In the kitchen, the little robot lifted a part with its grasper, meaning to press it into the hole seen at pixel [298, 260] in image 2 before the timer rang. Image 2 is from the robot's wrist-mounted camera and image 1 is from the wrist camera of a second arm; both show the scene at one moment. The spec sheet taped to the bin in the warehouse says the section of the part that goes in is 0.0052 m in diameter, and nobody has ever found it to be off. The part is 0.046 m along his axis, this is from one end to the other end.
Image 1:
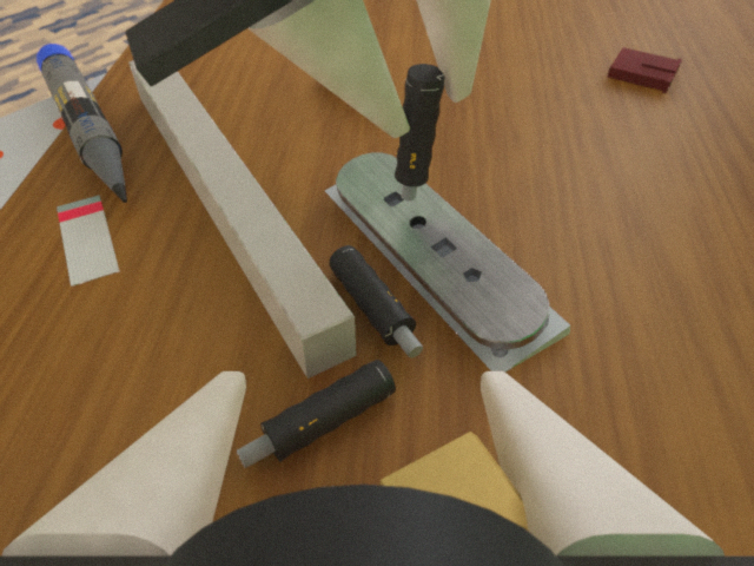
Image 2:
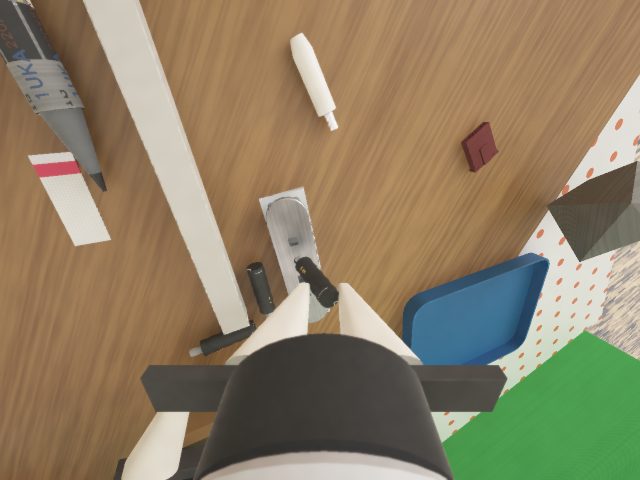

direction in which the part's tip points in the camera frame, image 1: [-0.06, 0.68, 0.73]

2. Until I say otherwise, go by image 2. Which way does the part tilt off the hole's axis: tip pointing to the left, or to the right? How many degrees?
left, 14 degrees

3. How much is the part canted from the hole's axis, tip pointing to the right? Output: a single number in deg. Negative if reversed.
-14
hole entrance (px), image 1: (417, 222)

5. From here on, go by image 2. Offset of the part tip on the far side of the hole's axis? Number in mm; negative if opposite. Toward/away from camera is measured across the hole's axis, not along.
-5.8

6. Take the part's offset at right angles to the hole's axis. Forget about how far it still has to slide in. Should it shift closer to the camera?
No
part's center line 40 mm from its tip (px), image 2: (325, 292)
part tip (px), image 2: (299, 258)
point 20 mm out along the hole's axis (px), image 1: (411, 180)
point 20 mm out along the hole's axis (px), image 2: (301, 276)
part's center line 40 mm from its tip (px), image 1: (423, 90)
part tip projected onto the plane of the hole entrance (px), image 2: (298, 253)
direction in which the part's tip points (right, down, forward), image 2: [-0.42, -0.39, 0.82]
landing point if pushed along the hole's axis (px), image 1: (410, 211)
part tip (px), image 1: (408, 196)
